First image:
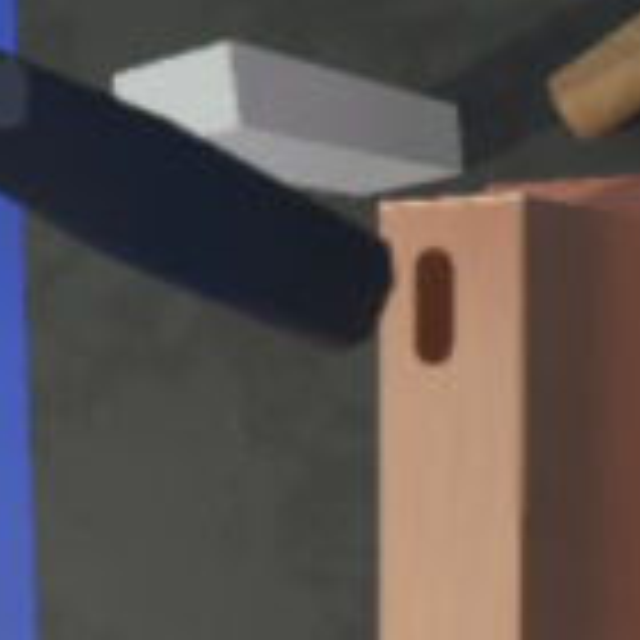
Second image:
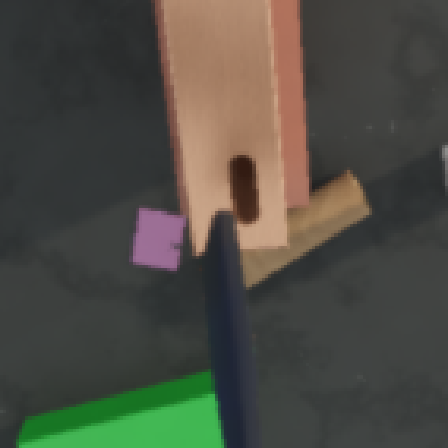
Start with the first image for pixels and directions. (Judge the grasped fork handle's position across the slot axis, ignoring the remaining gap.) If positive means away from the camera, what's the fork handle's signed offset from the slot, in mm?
-5.3 mm
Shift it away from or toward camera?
Away
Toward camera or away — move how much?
5.3 mm away from the camera.
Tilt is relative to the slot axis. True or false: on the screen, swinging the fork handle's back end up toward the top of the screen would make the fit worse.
True
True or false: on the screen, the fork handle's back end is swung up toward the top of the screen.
True
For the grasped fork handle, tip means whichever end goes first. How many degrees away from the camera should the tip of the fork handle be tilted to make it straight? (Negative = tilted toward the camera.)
5.3°
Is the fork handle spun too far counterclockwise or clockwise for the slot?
Clockwise
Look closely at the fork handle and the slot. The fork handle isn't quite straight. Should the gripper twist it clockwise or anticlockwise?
anticlockwise
